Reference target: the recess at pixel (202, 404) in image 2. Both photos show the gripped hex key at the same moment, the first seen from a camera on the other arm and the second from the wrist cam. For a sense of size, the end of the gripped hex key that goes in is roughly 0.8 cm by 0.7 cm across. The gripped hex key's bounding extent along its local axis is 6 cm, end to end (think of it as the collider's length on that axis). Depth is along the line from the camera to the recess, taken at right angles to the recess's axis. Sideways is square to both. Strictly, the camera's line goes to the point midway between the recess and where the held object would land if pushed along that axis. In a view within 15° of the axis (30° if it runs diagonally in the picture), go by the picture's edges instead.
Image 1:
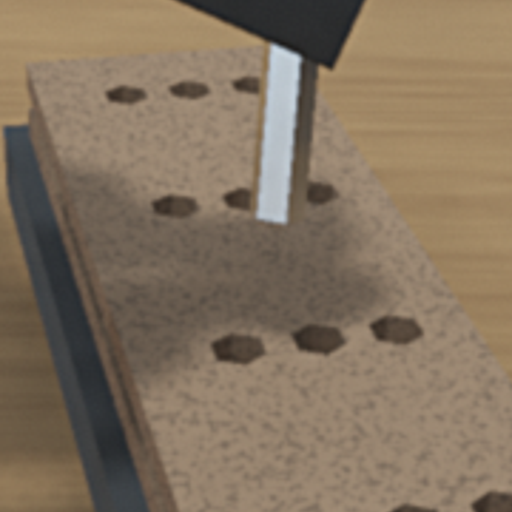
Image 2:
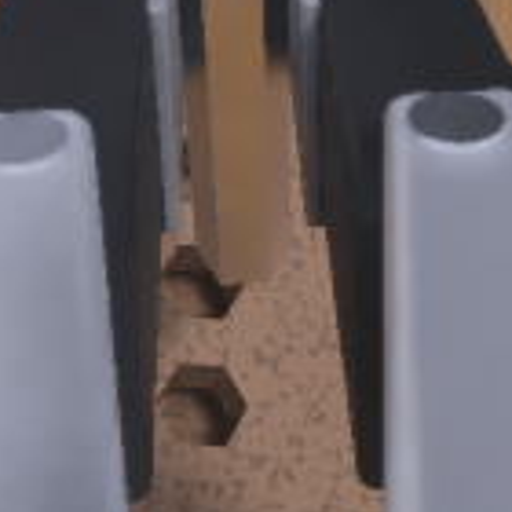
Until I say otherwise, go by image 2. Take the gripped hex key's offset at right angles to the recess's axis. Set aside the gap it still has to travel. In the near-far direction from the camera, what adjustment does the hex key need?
Move it nearer the camera.
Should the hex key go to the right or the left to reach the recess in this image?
The right
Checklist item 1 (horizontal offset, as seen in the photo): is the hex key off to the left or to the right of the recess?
Left
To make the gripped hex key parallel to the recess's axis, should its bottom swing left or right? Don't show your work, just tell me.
left
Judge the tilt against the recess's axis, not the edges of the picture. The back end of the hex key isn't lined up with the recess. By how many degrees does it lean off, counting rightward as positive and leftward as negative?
-15°
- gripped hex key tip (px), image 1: [277, 218]
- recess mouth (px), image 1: [238, 348]
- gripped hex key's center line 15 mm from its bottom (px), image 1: [286, 113]
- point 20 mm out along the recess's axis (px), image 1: [241, 230]
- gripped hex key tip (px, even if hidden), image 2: [244, 250]
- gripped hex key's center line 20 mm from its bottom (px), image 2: [237, 104]
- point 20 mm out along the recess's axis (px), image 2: [246, 315]
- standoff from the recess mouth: 21.2 mm
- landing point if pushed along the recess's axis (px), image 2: [198, 350]
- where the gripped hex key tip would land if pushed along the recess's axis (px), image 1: [272, 343]
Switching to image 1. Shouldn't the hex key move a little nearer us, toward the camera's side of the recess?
Yes
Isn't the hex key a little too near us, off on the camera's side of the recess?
No
